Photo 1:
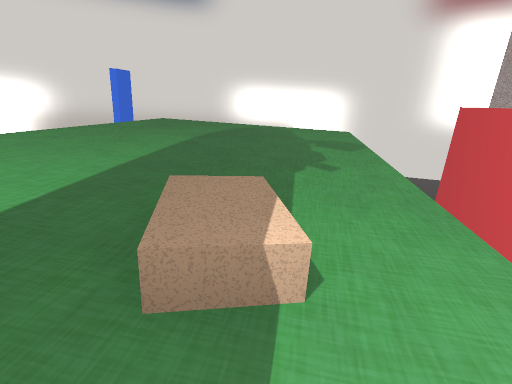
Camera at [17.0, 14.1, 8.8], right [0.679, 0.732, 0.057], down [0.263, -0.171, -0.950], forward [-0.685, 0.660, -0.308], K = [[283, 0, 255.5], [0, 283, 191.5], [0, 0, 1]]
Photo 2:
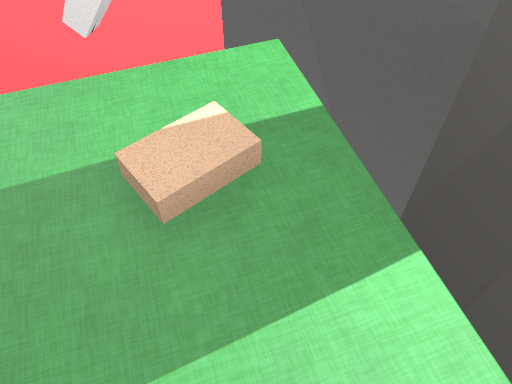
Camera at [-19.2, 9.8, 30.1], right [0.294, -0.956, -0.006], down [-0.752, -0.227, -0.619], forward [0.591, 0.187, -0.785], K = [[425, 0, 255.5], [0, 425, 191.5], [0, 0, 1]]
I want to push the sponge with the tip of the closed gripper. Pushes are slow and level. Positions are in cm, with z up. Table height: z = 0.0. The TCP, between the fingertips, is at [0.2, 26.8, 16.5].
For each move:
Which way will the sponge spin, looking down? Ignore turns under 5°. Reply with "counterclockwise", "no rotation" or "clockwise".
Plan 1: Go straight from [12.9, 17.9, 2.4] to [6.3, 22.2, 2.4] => no rotation
